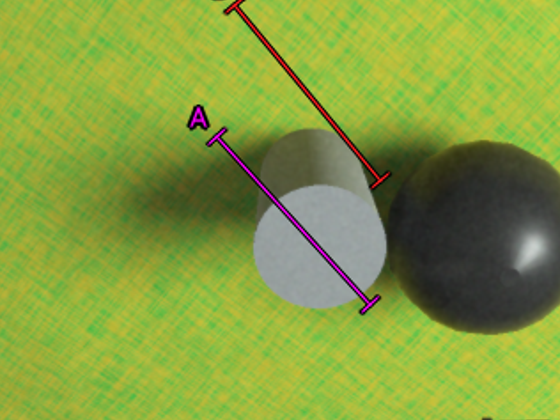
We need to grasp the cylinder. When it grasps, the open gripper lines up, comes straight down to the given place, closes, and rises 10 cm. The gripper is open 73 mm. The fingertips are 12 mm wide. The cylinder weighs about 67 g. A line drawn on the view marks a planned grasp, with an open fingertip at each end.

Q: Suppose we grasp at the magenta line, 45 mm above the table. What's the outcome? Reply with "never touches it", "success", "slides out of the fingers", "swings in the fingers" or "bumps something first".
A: success
